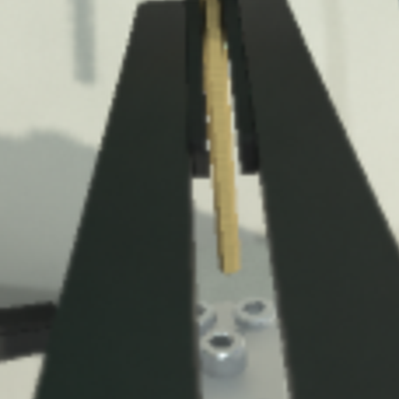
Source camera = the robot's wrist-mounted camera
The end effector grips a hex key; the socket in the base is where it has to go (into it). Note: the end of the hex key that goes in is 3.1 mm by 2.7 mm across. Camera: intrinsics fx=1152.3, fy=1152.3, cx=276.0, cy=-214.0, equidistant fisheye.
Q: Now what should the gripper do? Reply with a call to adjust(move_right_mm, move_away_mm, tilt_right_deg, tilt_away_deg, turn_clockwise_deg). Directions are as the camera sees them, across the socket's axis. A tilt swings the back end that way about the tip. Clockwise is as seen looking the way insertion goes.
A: adjust(-2.2, -1.3, -1, -4, 2)

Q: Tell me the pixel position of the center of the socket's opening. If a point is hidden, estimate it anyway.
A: [221, 340]

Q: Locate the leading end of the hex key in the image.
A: [229, 269]

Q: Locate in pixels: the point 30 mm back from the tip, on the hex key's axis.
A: [216, 78]

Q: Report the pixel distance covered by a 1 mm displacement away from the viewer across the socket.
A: 4.3

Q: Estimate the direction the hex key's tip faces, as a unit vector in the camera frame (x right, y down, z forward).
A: [0.04, 0.99, 0.16]

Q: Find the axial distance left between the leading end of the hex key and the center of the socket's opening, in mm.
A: 12.3 mm

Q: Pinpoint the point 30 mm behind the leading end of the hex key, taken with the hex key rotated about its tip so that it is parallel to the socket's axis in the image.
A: [213, 85]

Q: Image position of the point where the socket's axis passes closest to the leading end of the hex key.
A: [214, 276]
